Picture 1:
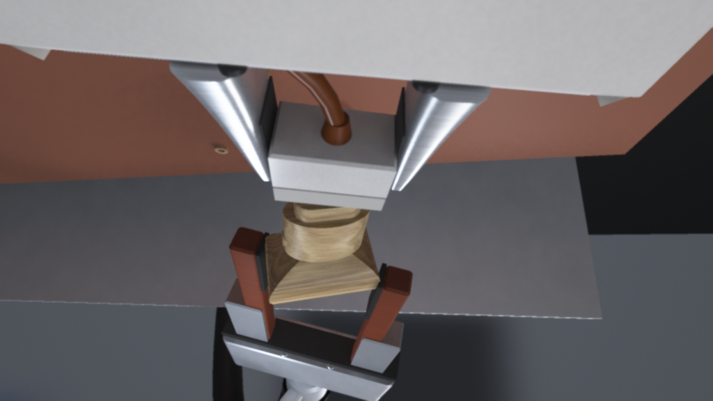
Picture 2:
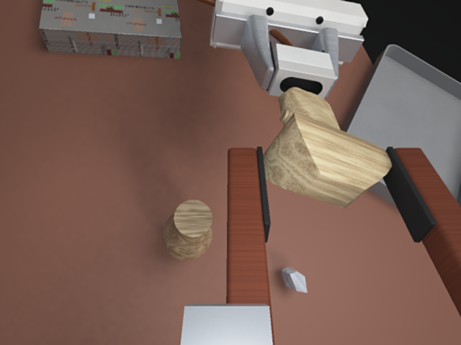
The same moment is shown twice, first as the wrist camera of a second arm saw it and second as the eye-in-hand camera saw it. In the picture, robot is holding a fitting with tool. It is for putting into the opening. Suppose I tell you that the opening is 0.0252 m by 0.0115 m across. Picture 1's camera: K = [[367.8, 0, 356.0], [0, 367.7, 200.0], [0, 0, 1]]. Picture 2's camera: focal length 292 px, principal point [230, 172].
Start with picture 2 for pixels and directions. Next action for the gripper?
Tilt the fitting's tail end 4° left and 8° to the far side, pivoting on its tip. Turn it 14° counterclockwise, as seen from its tail end. Then slide it straight in.

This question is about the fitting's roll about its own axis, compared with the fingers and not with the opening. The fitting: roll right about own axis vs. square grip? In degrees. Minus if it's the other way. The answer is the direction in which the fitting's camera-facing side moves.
25
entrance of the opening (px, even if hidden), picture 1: [331, 179]
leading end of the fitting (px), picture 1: [329, 196]
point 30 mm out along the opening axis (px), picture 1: [326, 218]
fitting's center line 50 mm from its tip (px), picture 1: [321, 263]
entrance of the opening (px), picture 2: [301, 87]
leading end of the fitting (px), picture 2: [303, 100]
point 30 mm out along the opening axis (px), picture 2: [307, 125]
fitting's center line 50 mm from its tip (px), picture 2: [323, 163]
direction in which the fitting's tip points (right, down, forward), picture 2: [0.00, -0.72, 0.69]
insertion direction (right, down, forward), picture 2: [0.03, -0.82, 0.57]
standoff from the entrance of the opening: 11.1 mm
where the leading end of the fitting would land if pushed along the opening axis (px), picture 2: [301, 87]
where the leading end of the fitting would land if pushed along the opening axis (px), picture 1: [331, 180]
